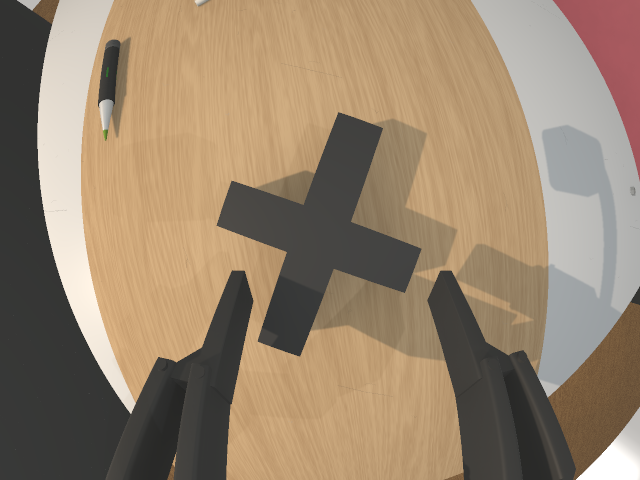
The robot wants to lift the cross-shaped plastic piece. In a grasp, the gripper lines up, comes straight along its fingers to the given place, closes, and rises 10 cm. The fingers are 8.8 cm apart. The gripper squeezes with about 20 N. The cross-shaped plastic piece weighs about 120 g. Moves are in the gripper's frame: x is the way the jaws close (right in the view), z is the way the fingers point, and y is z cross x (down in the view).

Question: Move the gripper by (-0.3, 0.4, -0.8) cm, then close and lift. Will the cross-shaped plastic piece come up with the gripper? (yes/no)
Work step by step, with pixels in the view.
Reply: Open fingertips: (240, 305) and (429, 304)
Their height above the table: 3.6 cm
Way in: clear.
The fingers overlap it by 0.3 cm from their tips.
Width at the pads: 2.2 cm
Once gripped, the pads press on it about 5° from head-on.
Weight: about 120 g
Center of mass: (319, 235)
The pads can hold that.
Answer: yes

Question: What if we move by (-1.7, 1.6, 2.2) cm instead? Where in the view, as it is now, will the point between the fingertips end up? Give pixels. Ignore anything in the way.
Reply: (310, 278)

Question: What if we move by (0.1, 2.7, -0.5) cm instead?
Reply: (343, 329)

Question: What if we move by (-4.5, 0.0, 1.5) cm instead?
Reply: (253, 265)

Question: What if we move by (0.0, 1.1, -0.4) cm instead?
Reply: (342, 309)

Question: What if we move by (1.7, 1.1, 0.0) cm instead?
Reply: (376, 302)
